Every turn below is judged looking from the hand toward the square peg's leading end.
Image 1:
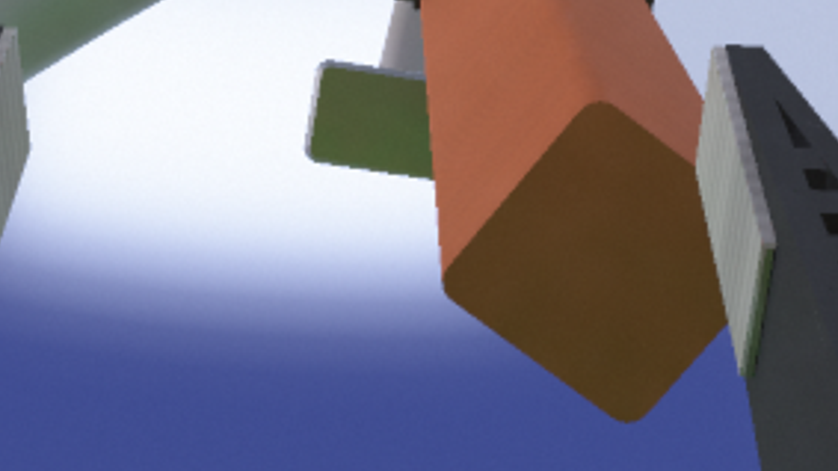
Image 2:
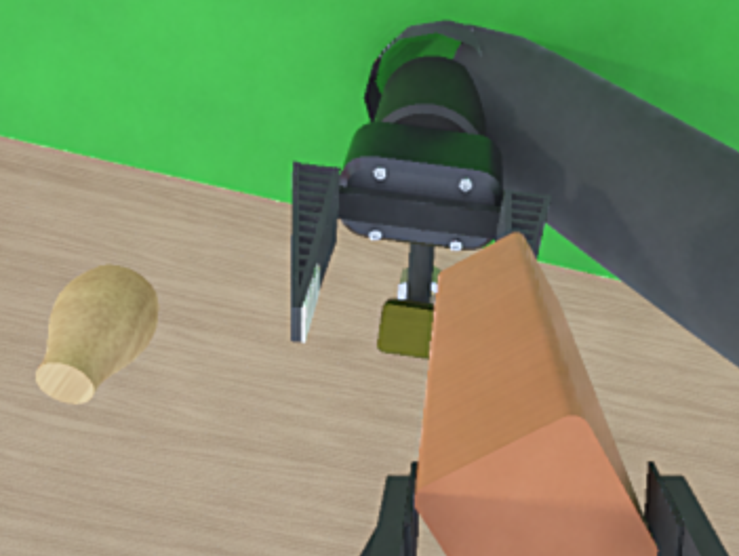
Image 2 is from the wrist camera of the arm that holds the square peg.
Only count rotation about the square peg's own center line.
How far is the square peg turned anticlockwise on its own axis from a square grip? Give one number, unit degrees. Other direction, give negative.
29
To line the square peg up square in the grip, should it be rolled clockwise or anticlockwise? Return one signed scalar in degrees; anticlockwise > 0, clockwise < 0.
-29
